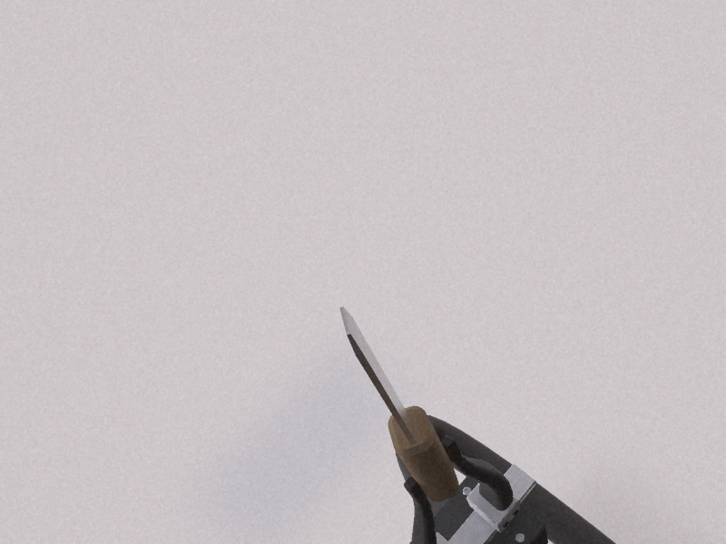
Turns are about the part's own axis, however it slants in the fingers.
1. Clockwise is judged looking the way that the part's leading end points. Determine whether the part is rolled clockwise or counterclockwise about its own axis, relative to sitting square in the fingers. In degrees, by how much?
Counterclockwise, 30°

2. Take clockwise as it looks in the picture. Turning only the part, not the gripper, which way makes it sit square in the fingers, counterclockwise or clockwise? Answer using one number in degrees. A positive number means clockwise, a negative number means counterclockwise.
-30

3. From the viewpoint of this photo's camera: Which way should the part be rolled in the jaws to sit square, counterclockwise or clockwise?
Counterclockwise
